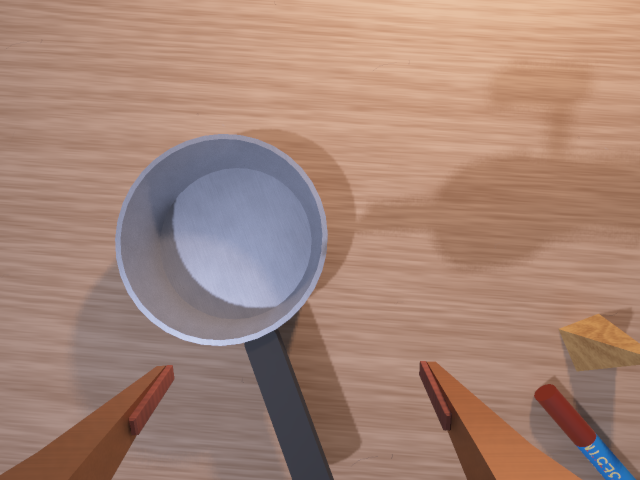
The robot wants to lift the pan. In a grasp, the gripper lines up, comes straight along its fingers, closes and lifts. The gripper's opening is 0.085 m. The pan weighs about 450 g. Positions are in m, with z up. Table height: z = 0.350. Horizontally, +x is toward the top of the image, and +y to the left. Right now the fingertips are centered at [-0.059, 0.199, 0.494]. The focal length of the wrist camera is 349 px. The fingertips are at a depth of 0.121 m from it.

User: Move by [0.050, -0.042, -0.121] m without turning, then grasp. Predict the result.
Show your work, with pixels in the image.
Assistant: Open fingertips: [308, 250] and [429, 248]
Their height above the table: 0.024 m
Way in: clear.
The fingers overlap it by 0.020 m from their tips.
Width at the pads: 0.007 m
Once gripped, the pads press on it about 5° from head-on.
Weight: about 450 g
Center of mass: [236, 251]
That's more twist than the pads can resist.
Answer: It swings in the fingers, since they grip too far from its center of mass.

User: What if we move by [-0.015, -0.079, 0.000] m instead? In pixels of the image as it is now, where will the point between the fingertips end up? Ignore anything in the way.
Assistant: [527, 414]

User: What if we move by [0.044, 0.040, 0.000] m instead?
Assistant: [185, 243]
